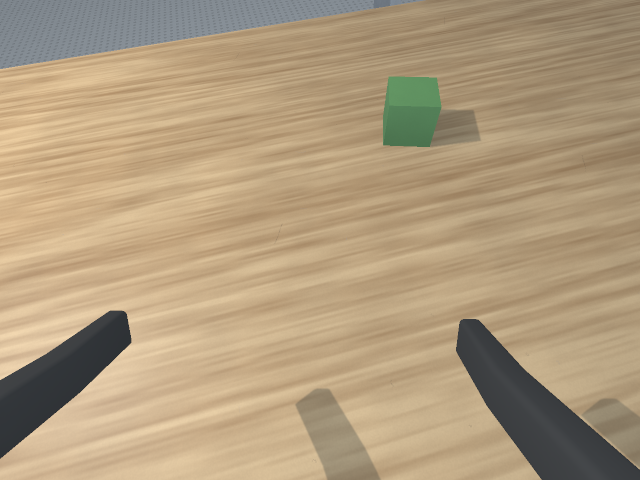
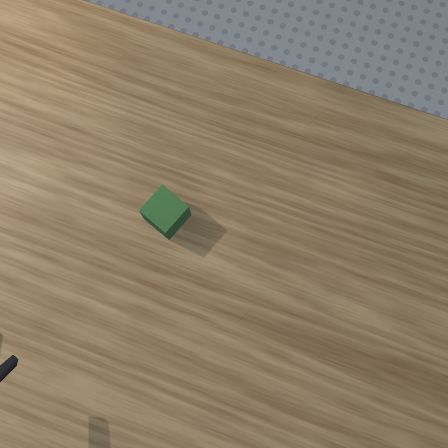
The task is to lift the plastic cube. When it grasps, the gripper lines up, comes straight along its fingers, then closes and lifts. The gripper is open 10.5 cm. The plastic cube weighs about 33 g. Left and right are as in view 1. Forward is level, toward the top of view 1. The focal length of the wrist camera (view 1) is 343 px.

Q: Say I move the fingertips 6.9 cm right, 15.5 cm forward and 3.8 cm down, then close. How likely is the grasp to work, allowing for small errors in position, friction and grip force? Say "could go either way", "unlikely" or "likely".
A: unlikely

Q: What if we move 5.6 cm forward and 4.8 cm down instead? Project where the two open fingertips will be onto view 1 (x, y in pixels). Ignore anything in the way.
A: [206, 255] and [405, 258]

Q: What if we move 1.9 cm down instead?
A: [155, 345] and [441, 353]

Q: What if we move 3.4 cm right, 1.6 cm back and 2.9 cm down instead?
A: [246, 396] and [541, 407]

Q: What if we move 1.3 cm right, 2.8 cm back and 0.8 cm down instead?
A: [156, 426] and [517, 441]

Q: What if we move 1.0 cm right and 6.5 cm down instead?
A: [216, 372] and [436, 380]

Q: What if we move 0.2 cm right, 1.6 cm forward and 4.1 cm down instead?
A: [189, 323] and [426, 330]

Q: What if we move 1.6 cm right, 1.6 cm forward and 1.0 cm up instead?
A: [177, 268] and [507, 274]
